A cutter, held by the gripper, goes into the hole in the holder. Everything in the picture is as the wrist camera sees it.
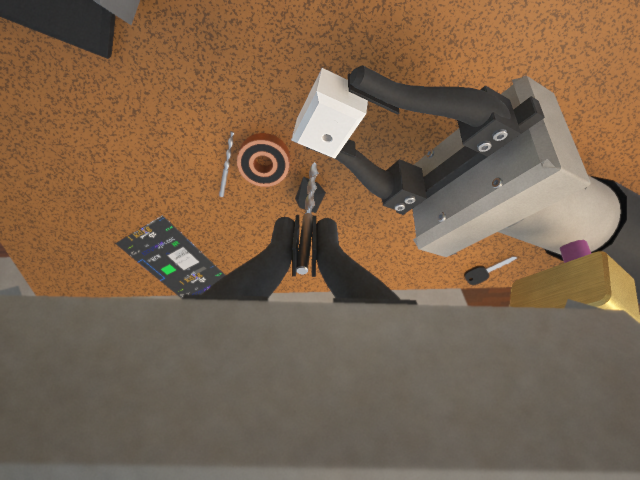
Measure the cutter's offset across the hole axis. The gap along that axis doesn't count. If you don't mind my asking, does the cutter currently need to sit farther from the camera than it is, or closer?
closer
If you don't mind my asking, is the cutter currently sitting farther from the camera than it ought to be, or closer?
farther
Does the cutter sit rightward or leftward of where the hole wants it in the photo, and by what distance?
Leftward, 2.7 mm
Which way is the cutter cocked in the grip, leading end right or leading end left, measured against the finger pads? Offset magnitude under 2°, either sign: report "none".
Right
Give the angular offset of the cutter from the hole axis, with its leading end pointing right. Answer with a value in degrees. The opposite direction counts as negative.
-2.9
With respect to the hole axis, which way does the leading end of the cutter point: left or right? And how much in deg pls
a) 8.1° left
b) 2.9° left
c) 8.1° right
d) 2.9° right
b
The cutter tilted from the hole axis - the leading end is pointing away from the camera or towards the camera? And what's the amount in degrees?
14.1° away
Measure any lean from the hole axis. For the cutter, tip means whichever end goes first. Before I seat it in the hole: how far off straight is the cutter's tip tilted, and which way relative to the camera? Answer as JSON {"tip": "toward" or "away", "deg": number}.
{"tip": "away", "deg": 14.1}
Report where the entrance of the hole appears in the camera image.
(326, 138)
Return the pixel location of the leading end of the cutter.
(314, 166)
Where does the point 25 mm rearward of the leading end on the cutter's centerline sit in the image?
(309, 206)
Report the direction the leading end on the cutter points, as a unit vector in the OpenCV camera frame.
[0.06, -0.69, 0.72]
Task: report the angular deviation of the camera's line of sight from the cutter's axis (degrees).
34.5
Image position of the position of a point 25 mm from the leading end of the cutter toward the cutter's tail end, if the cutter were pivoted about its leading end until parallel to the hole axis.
(304, 216)
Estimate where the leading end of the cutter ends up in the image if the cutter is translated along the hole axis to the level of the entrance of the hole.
(319, 143)
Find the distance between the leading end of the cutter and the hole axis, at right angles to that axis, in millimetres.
4.7
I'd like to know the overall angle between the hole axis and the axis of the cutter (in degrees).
14.4
